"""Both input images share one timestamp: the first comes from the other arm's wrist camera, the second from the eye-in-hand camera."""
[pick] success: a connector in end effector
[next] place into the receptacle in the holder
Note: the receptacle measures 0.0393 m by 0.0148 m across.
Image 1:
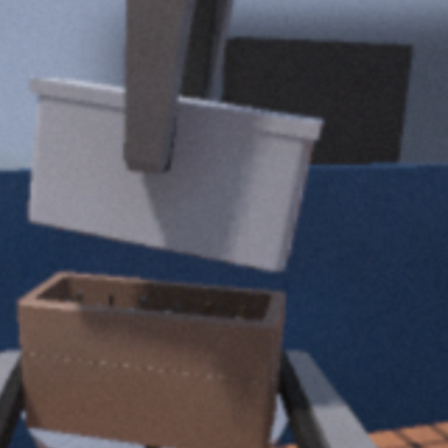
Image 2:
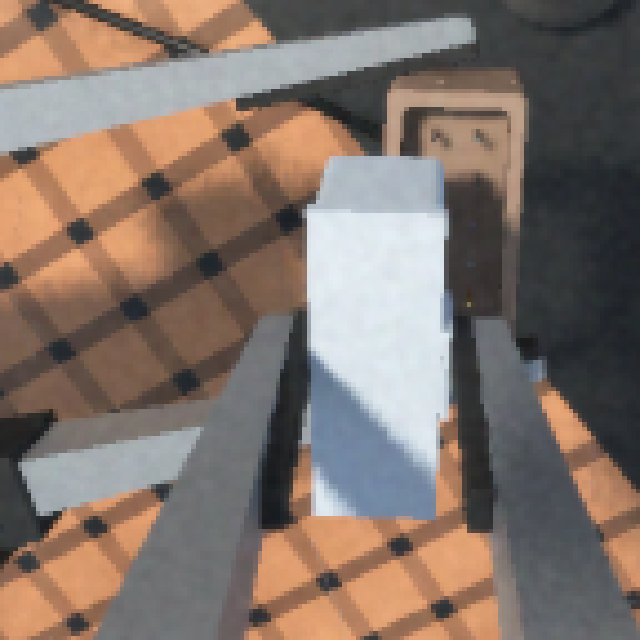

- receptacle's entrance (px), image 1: (154,296)
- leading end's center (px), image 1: (161,237)
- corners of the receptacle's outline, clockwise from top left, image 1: (32,299), (65,275), (272,294), (263,321)
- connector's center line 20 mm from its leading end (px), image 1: (180,103)
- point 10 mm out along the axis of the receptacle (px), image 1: (155,240)
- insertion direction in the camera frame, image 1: [-0.01, 0.94, 0.34]
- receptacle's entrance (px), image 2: (450,247)
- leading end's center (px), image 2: (384,296)
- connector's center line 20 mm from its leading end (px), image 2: (375,374)
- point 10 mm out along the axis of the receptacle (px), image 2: (449,269)
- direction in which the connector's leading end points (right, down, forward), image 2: [0.04, -0.46, 0.89]
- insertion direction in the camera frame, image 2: [0.07, -0.34, 0.94]
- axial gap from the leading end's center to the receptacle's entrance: 12.6 mm
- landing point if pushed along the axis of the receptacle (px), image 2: (390,266)
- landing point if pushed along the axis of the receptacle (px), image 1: (160,313)
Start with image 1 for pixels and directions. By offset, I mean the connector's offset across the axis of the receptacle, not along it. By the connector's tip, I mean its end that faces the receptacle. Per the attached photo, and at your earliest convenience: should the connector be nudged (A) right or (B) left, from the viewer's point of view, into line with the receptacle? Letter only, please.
B
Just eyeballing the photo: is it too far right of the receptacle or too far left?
It's too far right.
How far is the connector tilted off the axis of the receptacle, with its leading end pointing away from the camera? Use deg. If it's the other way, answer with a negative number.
+0.4
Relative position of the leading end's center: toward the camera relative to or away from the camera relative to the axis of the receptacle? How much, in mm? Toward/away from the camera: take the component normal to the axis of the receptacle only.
toward, 9.0 mm
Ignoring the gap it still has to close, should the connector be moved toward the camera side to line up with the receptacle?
No
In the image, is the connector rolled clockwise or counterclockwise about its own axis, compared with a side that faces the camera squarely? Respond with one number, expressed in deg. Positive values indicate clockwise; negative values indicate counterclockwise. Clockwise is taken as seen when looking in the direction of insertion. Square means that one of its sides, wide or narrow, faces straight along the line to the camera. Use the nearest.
+12.6
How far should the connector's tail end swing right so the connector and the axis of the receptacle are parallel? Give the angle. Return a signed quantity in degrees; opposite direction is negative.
-7.3
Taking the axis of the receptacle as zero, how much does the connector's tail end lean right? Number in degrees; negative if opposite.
+7.3
